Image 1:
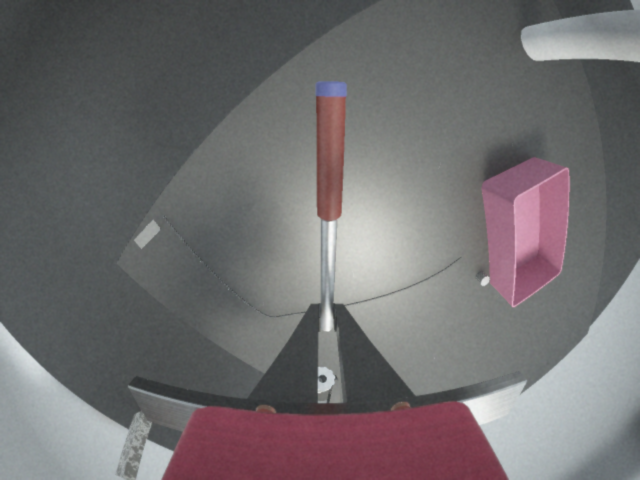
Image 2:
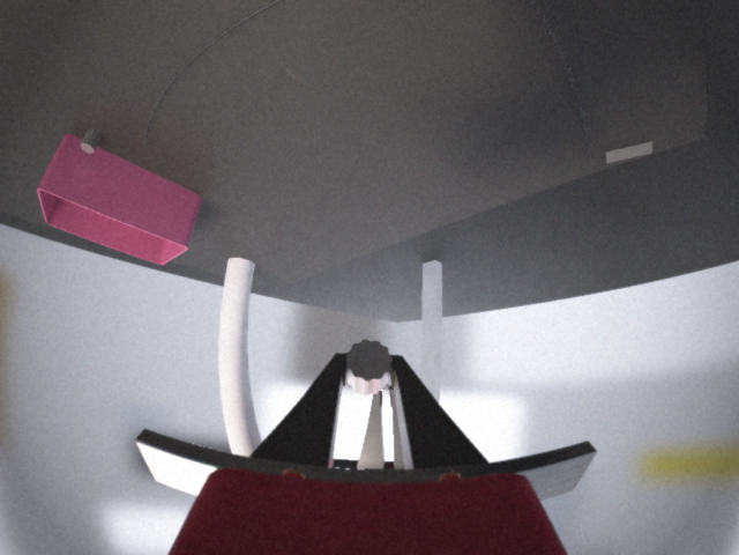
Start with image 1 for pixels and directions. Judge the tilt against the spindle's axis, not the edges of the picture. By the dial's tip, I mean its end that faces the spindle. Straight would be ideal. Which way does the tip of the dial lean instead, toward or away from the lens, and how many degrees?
Toward the lens, 16°
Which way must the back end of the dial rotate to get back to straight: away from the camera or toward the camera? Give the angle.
Toward the camera, 16°
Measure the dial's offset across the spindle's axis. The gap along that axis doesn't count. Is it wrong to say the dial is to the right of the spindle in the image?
Yes
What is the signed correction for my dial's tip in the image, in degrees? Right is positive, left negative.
-13°
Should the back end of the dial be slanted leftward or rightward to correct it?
It should be slanted rightward.
